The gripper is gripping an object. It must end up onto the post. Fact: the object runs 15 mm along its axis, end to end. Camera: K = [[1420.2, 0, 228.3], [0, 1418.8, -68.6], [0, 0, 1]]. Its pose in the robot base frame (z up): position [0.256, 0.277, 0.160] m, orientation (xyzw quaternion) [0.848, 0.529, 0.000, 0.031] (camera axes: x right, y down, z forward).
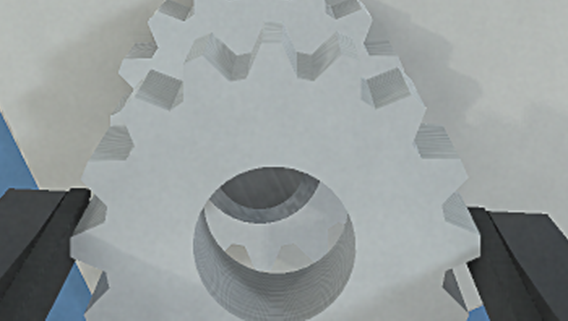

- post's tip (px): (259, 164)
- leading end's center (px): (276, 202)
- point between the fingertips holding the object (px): (275, 220)
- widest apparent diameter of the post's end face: 91 px
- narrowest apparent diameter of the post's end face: 89 px
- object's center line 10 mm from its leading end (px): (274, 230)
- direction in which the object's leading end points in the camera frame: [0.04, -0.07, 1.00]

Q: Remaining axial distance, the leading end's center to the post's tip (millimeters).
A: Unclear from nearly end-on: roughly 3 to 19 mm. A side view would settle it.
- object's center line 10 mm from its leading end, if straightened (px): (276, 228)
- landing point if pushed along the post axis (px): (276, 188)

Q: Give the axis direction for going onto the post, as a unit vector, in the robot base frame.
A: [0.00, 0.00, -1.00]

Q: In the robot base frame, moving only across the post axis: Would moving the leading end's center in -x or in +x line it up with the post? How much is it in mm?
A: 3 mm -x

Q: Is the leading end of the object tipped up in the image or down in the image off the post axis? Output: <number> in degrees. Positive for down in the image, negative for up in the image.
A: -1

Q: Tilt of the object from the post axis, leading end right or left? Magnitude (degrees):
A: 1 deg right

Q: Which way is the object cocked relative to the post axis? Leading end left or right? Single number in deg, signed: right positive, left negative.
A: +1

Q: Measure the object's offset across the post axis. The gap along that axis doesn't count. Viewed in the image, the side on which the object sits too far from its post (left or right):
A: Right

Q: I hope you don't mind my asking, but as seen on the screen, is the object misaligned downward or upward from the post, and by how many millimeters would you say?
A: Downward, 3 mm

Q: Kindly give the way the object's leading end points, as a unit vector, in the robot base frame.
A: [-0.01, 0.02, -1.00]

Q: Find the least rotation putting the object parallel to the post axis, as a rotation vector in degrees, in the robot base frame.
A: [-1, 0, 0]
